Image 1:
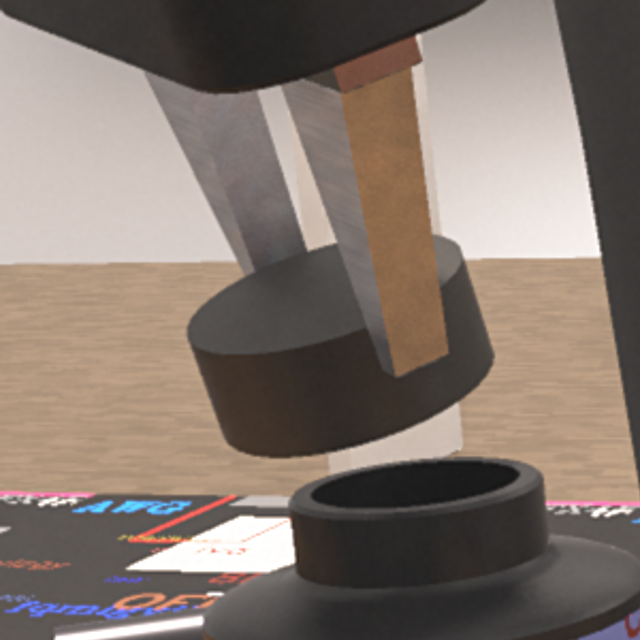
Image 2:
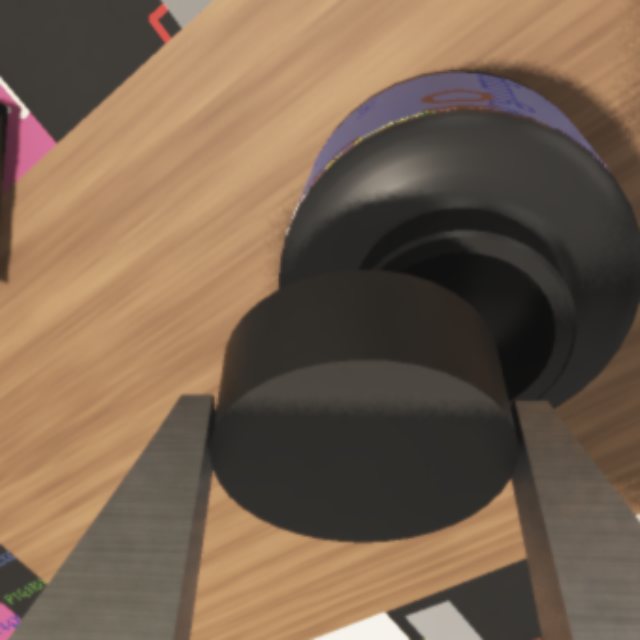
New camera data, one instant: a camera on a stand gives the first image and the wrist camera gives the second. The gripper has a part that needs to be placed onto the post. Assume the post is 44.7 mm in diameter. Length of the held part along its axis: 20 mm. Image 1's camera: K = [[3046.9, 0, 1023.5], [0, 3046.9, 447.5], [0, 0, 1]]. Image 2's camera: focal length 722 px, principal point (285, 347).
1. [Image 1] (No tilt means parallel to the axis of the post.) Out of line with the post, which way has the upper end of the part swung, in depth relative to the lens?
Toward the lens
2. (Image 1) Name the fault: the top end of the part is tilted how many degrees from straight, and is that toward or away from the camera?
11 degrees toward the camera
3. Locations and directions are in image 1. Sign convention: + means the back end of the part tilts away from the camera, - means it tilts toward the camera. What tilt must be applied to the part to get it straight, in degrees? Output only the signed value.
+11
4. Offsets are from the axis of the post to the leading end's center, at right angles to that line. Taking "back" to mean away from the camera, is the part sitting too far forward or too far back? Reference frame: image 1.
too far back
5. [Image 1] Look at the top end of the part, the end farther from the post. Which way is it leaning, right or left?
Left
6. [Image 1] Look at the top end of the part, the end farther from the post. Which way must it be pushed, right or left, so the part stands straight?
Right
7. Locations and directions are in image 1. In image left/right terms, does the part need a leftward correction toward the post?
No
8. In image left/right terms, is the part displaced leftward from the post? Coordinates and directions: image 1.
Yes
